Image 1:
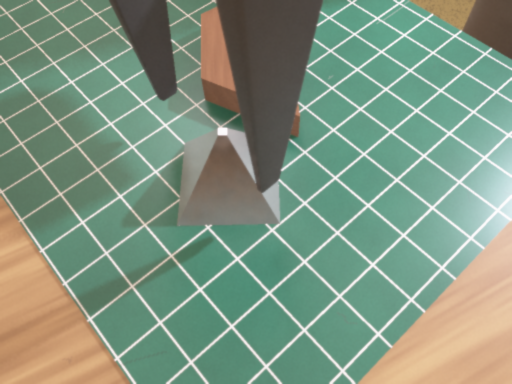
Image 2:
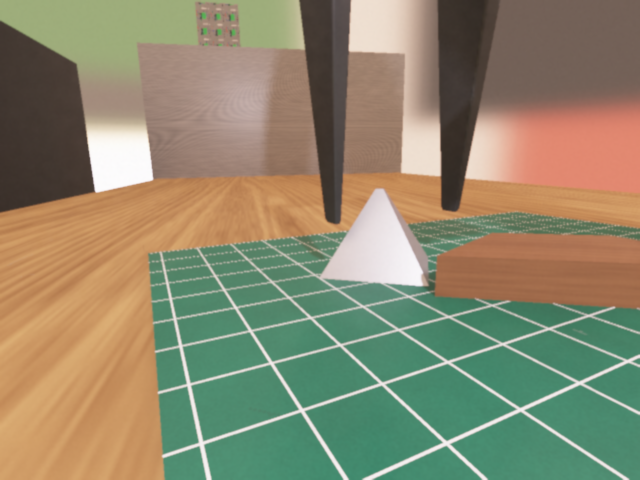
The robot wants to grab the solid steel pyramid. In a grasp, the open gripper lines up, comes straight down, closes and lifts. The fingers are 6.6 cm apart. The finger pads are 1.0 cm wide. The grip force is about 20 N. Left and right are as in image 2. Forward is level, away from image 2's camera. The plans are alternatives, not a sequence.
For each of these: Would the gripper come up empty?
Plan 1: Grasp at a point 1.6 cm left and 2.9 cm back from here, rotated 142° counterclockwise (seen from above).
Yes.
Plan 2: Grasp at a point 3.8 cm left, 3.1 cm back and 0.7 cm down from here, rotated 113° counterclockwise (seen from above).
Yes.
